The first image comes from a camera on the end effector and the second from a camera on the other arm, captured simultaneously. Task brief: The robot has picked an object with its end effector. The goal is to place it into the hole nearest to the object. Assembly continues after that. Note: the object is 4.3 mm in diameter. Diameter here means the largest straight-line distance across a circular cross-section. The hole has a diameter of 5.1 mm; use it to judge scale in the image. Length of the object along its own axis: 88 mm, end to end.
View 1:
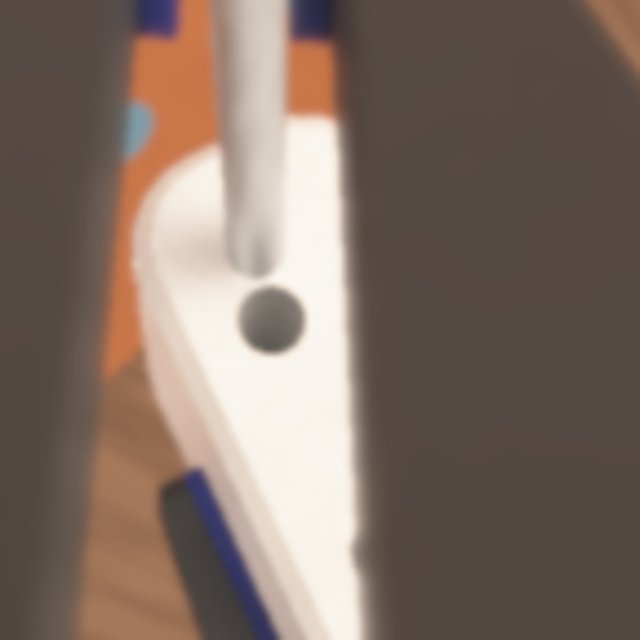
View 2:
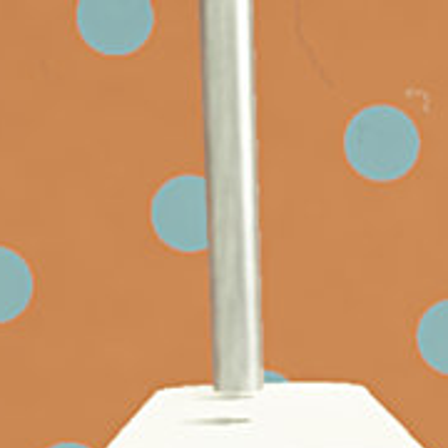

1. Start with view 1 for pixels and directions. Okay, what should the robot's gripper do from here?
Move the object 1.2 mm right and 4.9 mm toward the camera. Then push it straight in.
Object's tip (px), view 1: (256, 250)
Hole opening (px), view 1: (271, 320)
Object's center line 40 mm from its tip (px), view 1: (249, 33)
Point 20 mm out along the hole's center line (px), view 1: (275, 229)
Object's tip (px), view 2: (238, 389)
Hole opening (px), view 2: (222, 397)
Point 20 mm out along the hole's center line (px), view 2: (217, 127)
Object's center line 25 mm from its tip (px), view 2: (227, 62)
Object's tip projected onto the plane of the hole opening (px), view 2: (238, 392)
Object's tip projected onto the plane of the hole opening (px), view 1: (256, 251)
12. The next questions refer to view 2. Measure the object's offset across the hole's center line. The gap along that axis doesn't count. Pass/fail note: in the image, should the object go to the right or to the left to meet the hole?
To the left
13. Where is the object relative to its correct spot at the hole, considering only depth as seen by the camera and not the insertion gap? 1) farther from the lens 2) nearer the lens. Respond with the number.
1
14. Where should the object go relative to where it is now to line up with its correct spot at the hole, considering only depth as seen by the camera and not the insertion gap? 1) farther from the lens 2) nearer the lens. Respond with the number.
2
